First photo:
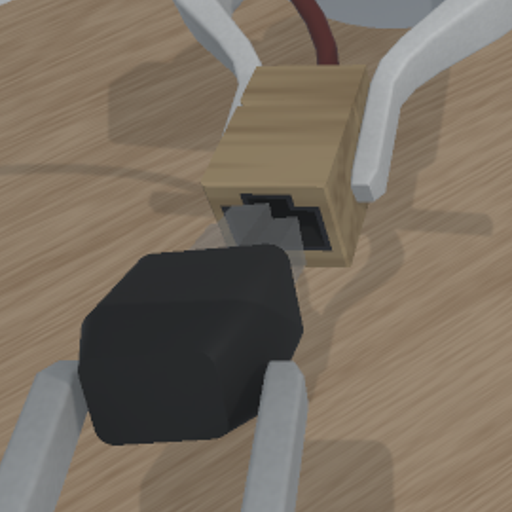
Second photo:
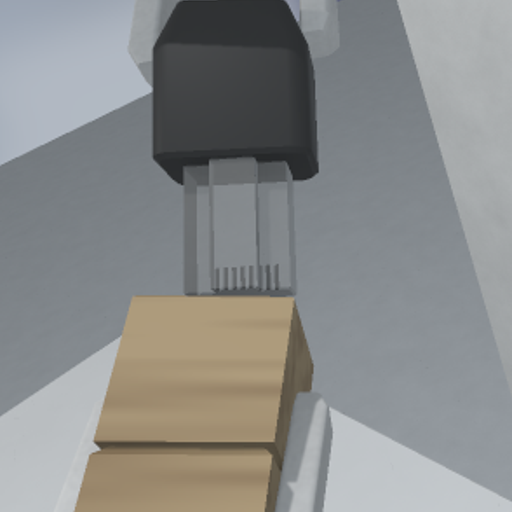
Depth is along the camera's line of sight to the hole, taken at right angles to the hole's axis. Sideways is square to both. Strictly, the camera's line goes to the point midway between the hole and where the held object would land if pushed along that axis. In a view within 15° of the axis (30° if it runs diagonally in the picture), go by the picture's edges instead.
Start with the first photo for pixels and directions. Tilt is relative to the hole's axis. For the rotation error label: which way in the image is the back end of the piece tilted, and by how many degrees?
Left, 6°

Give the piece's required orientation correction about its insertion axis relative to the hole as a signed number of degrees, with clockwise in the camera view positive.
3°

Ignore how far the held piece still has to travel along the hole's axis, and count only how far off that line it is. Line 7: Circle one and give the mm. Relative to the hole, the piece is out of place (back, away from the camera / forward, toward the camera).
Forward, toward the camera, 0.6 mm

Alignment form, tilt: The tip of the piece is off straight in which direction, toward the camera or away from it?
The tip is off straight by 23° away from the camera.

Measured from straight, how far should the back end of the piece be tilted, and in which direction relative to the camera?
23°, away from the camera

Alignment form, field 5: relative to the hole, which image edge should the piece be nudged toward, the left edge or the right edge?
Right edge
